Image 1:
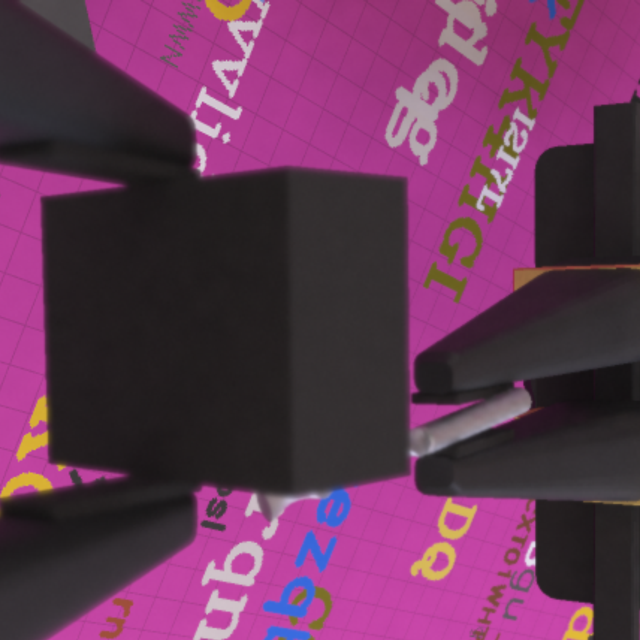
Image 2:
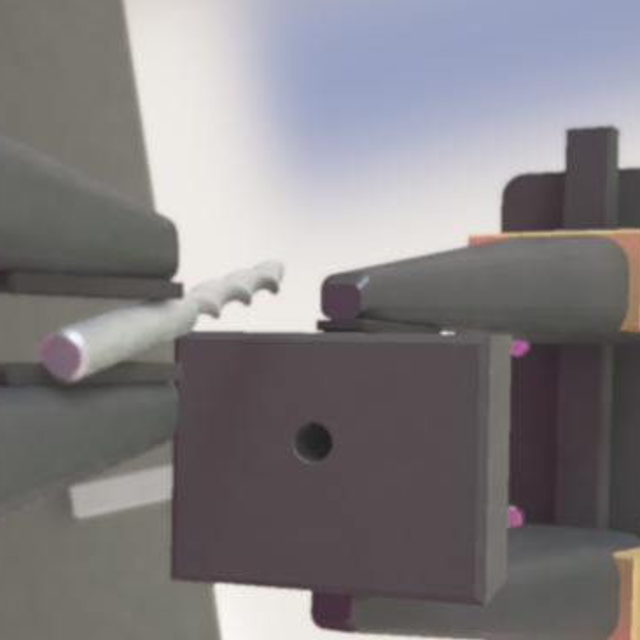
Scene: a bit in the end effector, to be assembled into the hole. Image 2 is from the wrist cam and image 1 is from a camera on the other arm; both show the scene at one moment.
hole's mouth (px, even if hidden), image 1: [272, 347]
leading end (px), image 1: [264, 506]
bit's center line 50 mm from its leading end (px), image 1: [492, 411]
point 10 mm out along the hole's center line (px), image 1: [329, 343]
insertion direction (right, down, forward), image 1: [-0.71, 0.06, -0.70]
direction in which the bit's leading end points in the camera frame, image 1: [-0.70, 0.21, -0.68]
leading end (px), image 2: [275, 276]
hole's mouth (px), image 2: [312, 442]
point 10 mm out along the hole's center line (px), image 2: [288, 448]
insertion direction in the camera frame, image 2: [0.35, -0.01, 0.94]
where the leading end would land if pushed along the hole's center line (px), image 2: [281, 277]
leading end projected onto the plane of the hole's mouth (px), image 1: [250, 508]
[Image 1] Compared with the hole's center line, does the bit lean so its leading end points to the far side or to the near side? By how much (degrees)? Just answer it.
far side, 1°
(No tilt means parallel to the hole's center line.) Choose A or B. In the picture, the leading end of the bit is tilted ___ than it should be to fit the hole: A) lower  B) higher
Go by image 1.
A
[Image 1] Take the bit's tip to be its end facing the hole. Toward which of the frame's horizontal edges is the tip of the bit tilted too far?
Toward the bottom edge
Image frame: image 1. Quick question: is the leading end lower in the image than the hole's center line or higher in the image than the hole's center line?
lower
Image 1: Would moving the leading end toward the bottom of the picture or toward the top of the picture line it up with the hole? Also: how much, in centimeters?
up, 1.84 cm
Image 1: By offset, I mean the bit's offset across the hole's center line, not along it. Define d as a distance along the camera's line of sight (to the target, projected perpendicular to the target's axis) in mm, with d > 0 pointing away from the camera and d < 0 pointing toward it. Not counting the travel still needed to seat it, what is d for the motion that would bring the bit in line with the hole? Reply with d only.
-7.1
